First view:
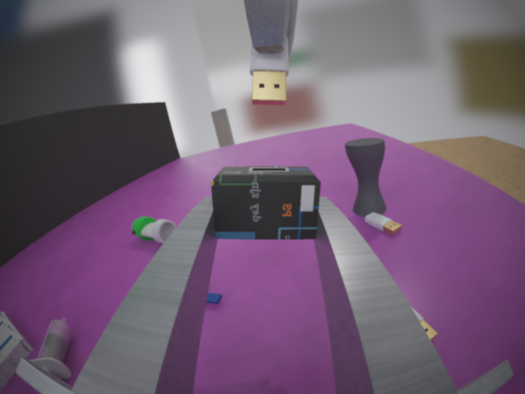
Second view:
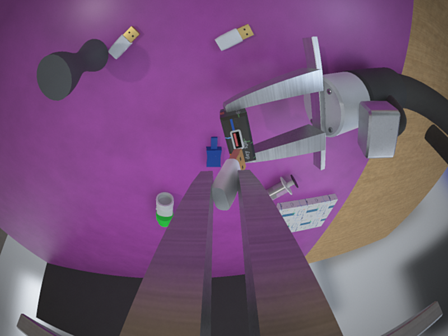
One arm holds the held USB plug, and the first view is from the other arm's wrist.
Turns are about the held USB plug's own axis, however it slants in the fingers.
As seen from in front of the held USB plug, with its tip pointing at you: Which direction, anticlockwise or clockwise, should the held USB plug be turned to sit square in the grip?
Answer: anticlockwise

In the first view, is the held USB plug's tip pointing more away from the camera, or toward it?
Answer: toward

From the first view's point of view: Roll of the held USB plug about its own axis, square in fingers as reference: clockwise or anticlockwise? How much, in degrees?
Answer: clockwise, 14 degrees

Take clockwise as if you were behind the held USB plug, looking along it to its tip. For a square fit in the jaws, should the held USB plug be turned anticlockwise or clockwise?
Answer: clockwise

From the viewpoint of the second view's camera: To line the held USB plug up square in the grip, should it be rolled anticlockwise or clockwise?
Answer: clockwise
